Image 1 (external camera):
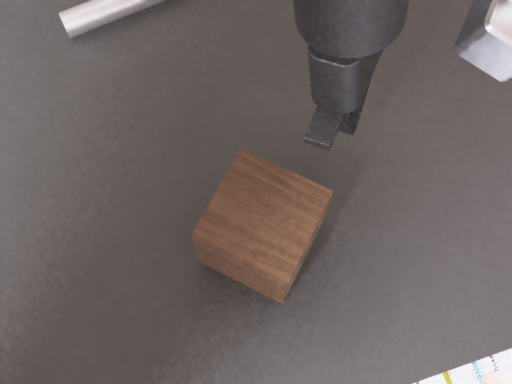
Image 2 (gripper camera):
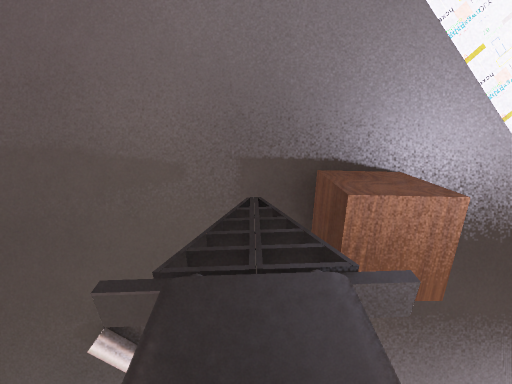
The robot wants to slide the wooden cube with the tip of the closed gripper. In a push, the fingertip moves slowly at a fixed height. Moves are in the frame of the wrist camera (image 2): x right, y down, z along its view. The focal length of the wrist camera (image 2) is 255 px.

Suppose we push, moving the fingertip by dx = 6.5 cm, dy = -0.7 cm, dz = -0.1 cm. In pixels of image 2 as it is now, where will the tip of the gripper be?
(376, 192)

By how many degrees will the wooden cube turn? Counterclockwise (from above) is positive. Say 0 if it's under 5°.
-26

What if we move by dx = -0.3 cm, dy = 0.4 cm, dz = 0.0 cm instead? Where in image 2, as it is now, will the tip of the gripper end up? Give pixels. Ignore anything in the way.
(248, 212)

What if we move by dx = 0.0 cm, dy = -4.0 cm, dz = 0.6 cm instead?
(254, 132)

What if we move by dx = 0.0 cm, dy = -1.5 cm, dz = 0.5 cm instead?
(254, 178)

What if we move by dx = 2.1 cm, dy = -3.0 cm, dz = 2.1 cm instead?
(288, 154)

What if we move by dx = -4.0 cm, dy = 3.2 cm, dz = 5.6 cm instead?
(201, 243)

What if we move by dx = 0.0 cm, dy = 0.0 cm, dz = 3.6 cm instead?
(254, 202)

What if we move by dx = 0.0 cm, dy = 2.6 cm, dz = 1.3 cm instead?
(254, 247)

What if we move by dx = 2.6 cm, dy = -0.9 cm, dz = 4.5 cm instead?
(291, 188)
